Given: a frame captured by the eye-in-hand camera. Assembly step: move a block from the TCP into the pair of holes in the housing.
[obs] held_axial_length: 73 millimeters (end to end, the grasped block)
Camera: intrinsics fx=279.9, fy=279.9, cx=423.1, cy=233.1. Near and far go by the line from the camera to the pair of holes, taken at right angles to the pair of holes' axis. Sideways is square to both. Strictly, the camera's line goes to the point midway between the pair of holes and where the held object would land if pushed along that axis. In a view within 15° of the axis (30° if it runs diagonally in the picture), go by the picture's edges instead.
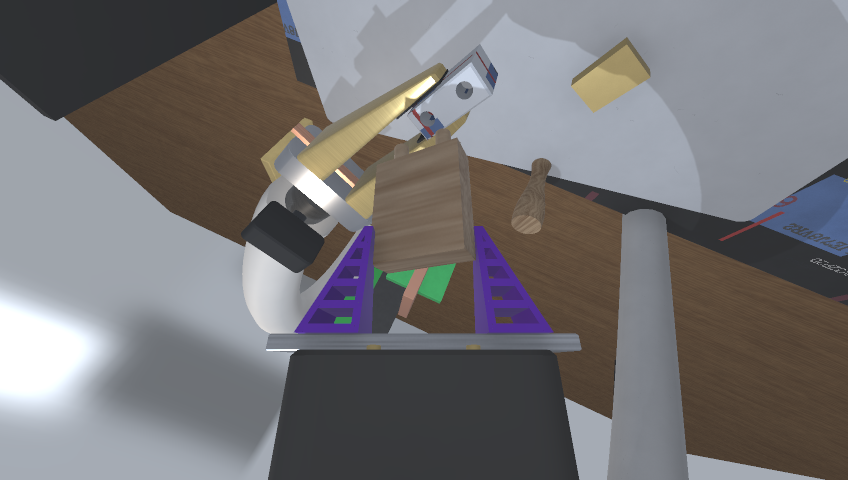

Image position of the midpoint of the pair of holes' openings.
[444, 105]
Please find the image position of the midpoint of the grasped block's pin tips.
[421, 140]
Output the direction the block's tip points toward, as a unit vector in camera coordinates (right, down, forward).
[0.00, -0.91, 0.42]
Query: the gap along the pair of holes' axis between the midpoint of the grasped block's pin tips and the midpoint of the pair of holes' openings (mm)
9.6
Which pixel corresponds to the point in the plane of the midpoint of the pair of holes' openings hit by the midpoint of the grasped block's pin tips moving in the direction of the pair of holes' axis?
[426, 132]
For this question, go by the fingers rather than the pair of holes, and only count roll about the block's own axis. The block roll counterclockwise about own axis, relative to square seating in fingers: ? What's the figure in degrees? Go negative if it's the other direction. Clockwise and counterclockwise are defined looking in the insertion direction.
26
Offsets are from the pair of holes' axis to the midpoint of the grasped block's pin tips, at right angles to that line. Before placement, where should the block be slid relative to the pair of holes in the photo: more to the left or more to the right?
It should be slid more to the right.
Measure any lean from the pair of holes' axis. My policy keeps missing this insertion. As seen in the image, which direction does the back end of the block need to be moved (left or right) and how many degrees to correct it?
Left, 21 degrees
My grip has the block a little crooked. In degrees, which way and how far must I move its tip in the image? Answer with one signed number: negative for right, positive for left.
-21°
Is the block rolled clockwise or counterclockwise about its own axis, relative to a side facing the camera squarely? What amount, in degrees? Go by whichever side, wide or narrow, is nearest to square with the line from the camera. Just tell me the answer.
27 degrees counterclockwise
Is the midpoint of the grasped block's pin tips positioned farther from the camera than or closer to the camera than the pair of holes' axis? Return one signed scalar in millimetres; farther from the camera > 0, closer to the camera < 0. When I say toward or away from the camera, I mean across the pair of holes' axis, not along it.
19.8
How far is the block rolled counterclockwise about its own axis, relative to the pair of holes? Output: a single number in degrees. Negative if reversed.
-18
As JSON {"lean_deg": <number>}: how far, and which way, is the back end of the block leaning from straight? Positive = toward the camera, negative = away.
{"lean_deg": -9}
